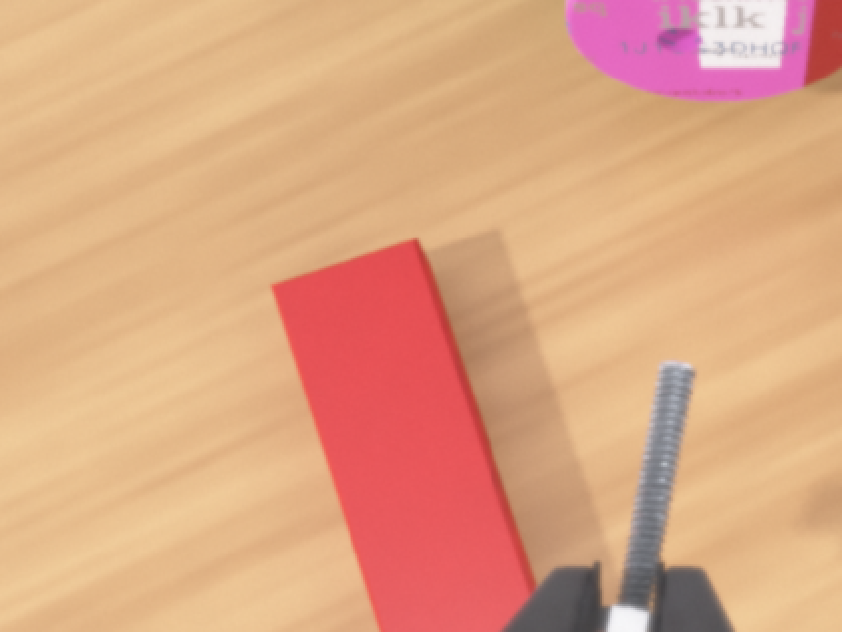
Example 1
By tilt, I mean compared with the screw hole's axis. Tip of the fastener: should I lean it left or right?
Left.

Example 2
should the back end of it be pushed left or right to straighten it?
right

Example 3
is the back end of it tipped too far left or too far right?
left
